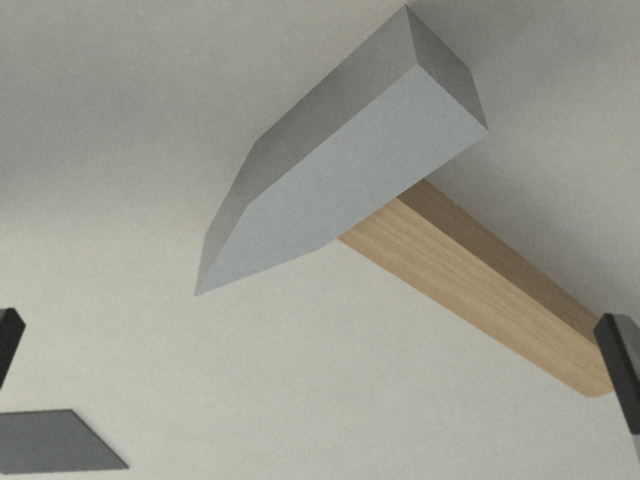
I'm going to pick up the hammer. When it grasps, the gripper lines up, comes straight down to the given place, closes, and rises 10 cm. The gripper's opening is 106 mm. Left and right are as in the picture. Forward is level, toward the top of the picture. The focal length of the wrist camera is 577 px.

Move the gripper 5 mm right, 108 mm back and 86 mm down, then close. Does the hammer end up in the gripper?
No.

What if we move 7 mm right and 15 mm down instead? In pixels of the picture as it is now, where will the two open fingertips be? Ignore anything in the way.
(80, 253) and (607, 259)

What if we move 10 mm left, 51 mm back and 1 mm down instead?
(63, 426) and (486, 428)
